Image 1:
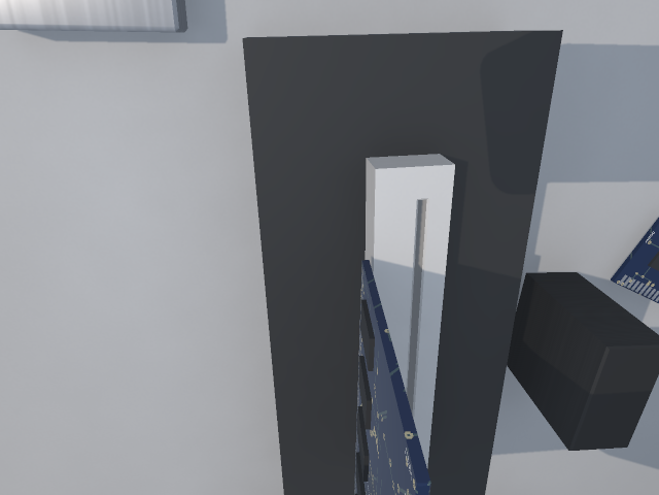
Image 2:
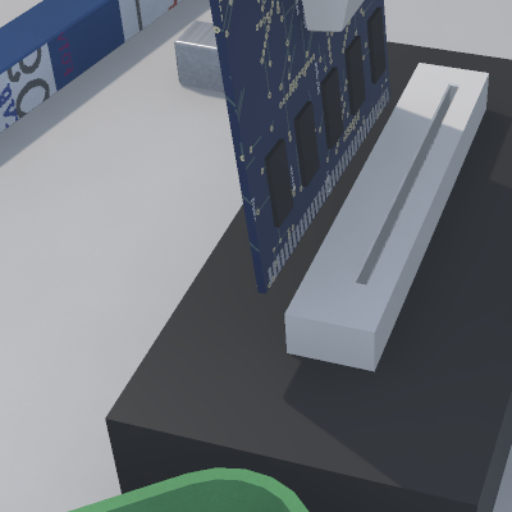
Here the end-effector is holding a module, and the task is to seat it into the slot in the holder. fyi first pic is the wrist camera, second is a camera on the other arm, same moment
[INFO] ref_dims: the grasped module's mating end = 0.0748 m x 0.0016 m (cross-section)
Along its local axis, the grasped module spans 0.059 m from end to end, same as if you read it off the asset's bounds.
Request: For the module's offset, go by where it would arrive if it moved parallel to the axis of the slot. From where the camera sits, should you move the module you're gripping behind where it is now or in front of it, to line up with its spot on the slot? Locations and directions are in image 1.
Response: In front
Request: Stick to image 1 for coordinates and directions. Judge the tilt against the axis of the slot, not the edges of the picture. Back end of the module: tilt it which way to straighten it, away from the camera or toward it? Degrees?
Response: Away from the camera, 3.1°
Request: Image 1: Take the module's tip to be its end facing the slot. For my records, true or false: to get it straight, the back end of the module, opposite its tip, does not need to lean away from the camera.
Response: False
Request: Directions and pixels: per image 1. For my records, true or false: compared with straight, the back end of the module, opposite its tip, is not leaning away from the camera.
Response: True
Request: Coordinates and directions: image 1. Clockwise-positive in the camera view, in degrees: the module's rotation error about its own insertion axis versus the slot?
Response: 1.6°
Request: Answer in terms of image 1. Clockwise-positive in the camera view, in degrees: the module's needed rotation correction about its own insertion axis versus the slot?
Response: -1.6°
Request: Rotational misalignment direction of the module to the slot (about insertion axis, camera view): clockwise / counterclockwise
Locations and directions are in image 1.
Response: clockwise
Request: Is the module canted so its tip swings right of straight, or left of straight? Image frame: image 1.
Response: Right
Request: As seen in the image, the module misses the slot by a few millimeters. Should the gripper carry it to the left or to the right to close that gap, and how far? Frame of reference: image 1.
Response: To the right, 17.0 mm
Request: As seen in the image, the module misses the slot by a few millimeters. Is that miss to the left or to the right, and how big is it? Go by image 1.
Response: To the left, 17.0 mm
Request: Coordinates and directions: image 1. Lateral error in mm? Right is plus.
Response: -17.0 mm
